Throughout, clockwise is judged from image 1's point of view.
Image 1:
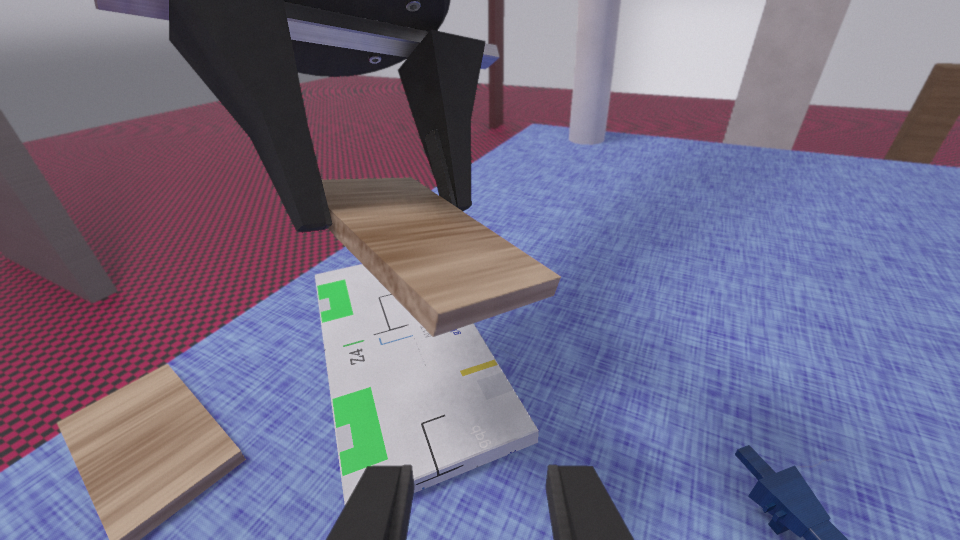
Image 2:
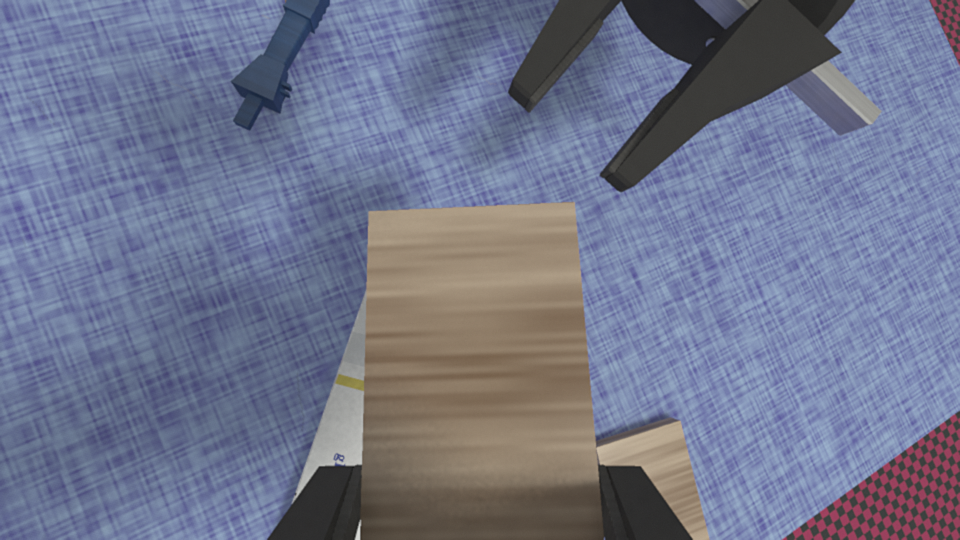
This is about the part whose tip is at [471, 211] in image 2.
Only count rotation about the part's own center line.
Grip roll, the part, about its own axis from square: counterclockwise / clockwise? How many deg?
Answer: clockwise, 2°
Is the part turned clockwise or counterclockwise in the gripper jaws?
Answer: clockwise
